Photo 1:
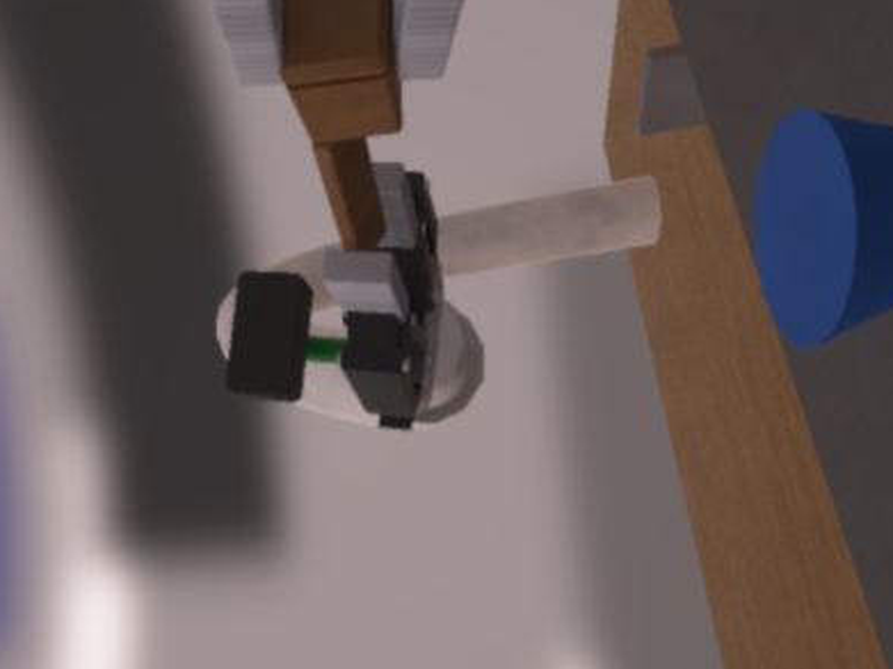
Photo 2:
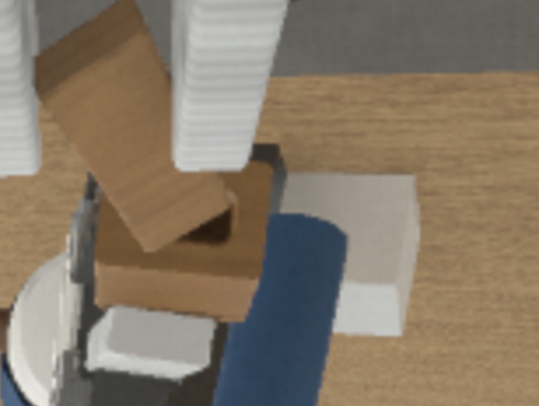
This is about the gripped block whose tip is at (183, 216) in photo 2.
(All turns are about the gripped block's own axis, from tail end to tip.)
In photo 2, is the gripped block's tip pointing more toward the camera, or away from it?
away
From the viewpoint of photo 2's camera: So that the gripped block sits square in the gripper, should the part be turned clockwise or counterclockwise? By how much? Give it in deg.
clockwise, 21°
